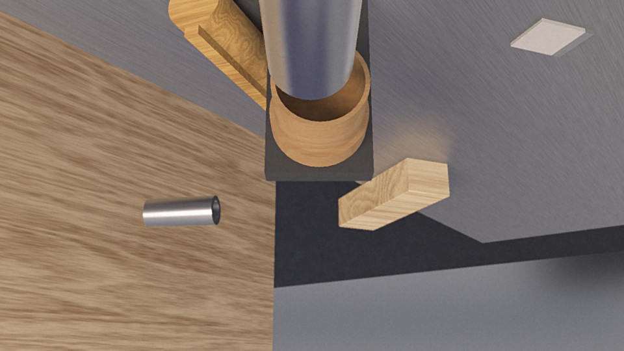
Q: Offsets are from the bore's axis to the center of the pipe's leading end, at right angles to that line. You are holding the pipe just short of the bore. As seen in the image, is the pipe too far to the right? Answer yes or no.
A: No
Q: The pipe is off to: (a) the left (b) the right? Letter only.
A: a
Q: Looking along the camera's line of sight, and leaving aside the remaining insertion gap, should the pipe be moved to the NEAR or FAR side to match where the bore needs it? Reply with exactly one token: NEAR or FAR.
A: FAR
